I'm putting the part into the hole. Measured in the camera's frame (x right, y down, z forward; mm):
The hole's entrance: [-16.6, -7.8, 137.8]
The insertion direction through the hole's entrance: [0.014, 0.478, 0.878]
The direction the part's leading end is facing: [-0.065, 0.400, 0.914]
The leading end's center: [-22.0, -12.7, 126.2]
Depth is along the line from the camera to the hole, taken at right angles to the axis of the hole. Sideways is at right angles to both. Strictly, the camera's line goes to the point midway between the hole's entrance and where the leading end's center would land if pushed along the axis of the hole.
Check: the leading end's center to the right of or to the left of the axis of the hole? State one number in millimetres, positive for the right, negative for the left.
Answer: -5.3
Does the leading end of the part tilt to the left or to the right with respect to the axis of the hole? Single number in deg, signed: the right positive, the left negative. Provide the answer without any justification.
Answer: -3
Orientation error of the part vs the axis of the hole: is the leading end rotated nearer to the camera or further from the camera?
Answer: further
